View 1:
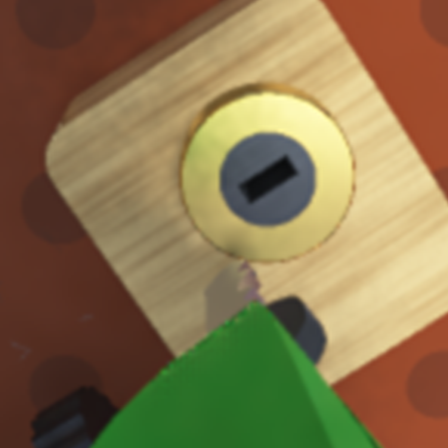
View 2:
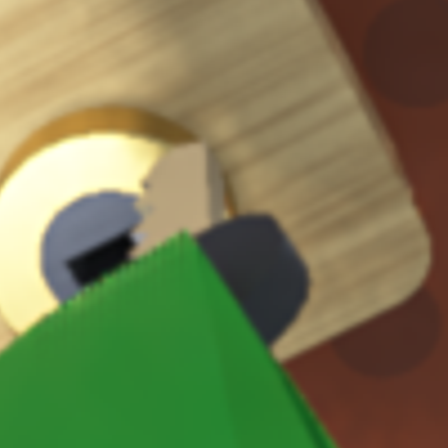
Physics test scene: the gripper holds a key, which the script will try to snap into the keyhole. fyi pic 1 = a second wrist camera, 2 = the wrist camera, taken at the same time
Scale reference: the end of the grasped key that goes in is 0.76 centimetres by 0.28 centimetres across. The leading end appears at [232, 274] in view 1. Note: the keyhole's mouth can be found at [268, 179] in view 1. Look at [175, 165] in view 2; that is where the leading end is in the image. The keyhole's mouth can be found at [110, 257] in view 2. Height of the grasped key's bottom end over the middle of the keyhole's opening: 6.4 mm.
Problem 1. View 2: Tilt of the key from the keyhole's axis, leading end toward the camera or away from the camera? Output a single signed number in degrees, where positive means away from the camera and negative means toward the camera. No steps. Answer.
0

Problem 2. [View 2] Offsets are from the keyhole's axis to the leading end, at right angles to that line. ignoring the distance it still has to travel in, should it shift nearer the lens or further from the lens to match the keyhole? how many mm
further from the lens, 11.3 mm

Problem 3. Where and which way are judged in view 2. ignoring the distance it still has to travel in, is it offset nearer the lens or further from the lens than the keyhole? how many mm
nearer the lens, 11.3 mm

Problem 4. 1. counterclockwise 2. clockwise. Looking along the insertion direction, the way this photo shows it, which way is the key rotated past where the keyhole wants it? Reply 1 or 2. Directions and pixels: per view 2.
1

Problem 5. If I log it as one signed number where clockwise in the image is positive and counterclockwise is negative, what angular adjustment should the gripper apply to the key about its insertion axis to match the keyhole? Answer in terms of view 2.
5°

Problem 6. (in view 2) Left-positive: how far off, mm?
-5.6 mm
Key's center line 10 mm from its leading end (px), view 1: [235, 298]
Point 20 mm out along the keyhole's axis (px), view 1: [278, 217]
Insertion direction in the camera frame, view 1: [0.00, -0.17, 0.98]
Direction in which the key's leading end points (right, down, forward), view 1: [0.00, -0.17, 0.98]
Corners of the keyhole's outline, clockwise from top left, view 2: [63, 261], [140, 223], [157, 252], [80, 290]
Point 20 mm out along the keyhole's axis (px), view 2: [103, 344]
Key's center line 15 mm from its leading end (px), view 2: [176, 224]
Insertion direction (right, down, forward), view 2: [0.06, -0.22, 0.97]
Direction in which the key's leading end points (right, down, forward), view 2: [0.06, -0.22, 0.97]
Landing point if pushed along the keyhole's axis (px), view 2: [175, 143]
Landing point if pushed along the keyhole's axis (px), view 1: [230, 260]

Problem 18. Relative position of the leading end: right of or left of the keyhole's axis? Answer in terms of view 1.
Left
